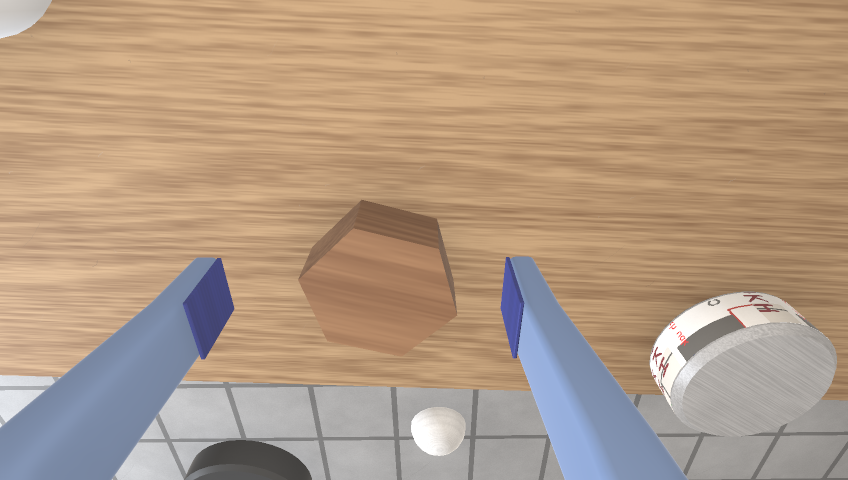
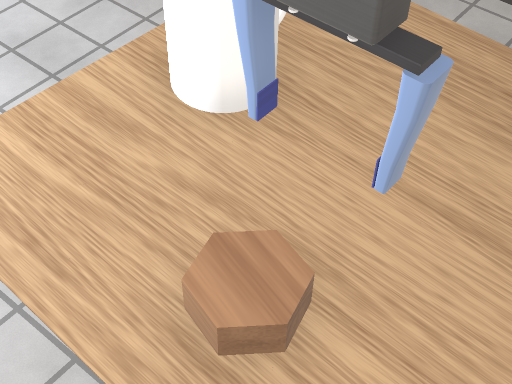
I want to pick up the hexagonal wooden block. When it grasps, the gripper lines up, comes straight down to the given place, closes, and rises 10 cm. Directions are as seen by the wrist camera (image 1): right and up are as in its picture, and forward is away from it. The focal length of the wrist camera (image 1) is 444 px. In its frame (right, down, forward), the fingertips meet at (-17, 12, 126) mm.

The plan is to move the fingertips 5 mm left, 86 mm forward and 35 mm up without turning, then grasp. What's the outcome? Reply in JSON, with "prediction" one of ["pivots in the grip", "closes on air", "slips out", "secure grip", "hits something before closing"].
{"prediction": "slips out"}
